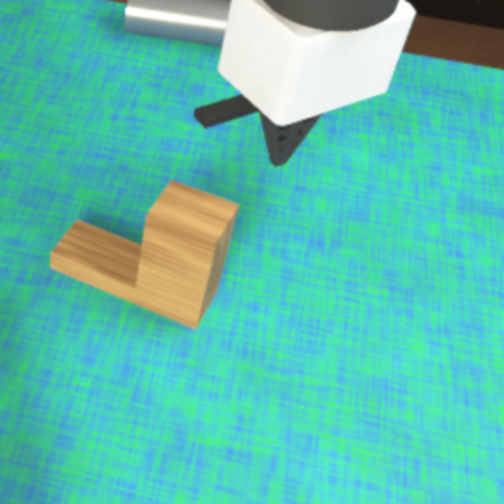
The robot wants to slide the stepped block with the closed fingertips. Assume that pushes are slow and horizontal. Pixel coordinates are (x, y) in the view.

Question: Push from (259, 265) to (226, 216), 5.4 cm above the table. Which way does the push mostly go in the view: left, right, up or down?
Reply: up

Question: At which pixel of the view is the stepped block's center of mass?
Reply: (166, 256)

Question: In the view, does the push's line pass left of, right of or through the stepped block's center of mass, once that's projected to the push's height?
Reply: Right of it

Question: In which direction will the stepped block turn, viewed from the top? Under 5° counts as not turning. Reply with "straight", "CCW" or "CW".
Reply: CCW
